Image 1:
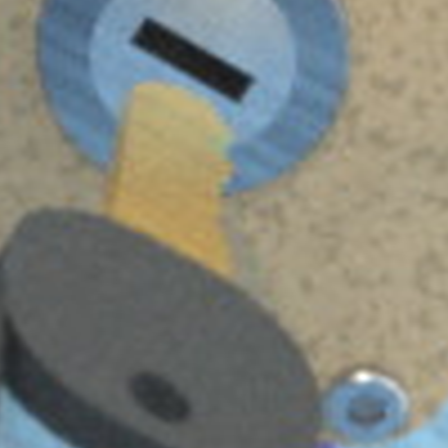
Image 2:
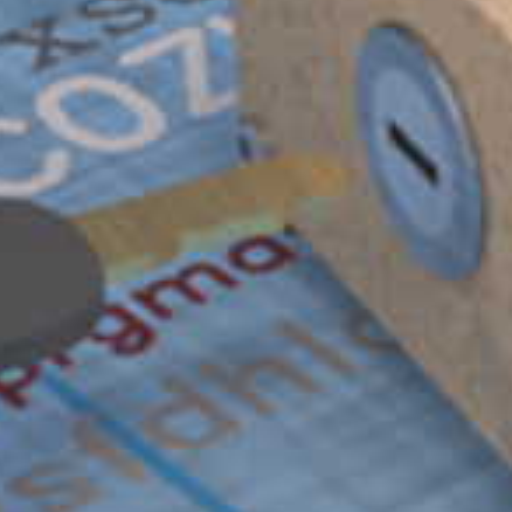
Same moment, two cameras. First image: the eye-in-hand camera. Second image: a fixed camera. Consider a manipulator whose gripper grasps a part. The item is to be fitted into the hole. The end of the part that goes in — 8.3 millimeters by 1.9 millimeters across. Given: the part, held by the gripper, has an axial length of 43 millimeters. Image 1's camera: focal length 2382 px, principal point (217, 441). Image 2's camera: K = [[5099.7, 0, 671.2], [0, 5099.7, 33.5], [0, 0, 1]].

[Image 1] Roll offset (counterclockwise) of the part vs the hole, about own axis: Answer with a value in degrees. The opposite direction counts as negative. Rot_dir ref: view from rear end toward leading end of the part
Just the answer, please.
0

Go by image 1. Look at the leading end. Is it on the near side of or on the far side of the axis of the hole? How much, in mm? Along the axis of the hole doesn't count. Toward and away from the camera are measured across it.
far side, 0.2 mm
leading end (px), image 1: (185, 104)
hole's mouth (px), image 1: (193, 60)
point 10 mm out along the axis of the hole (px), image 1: (185, 124)
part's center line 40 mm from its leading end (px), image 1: (144, 429)
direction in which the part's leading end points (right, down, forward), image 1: [0.04, -0.55, 0.83]
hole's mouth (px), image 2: (413, 152)
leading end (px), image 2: (339, 176)
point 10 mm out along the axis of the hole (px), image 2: (303, 185)
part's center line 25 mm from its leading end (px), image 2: (57, 260)
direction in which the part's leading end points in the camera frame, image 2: [0.87, -0.25, 0.42]
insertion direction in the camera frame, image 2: [0.87, -0.26, 0.43]
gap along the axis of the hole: 6.7 mm
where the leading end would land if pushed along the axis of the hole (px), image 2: (412, 154)
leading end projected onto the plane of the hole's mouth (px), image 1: (190, 62)

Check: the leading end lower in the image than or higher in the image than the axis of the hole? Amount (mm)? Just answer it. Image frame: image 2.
lower, 0.1 mm
